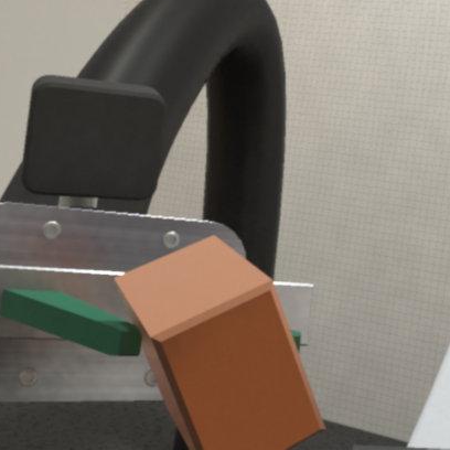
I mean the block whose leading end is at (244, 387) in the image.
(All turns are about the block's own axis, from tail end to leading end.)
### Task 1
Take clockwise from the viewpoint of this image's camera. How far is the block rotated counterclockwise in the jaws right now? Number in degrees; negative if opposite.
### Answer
29
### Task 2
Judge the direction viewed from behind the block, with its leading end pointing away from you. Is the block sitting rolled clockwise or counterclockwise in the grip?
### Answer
Clockwise
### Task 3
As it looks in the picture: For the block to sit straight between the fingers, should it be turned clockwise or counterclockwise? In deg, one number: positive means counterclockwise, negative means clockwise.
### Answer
-29
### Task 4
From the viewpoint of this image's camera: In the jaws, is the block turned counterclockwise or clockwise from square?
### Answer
Counterclockwise
